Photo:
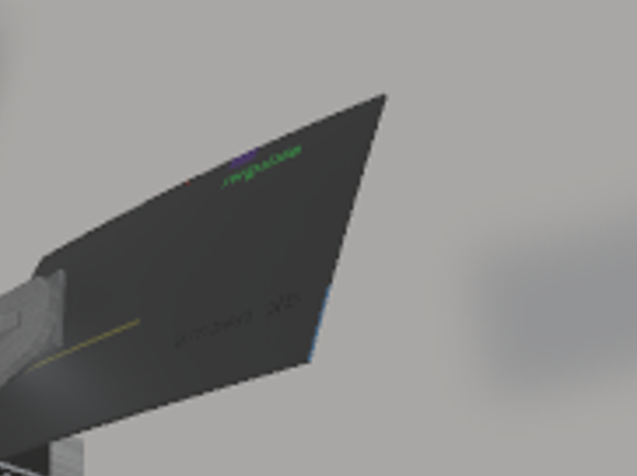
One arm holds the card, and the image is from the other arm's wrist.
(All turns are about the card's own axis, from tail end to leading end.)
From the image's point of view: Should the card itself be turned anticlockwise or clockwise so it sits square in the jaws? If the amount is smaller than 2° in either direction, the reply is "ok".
Anticlockwise
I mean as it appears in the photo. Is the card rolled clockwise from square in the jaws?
Yes
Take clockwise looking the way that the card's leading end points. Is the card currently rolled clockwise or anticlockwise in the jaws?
Anticlockwise
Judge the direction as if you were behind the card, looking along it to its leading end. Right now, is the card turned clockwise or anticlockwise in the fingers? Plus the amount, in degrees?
Anticlockwise, 15.9°
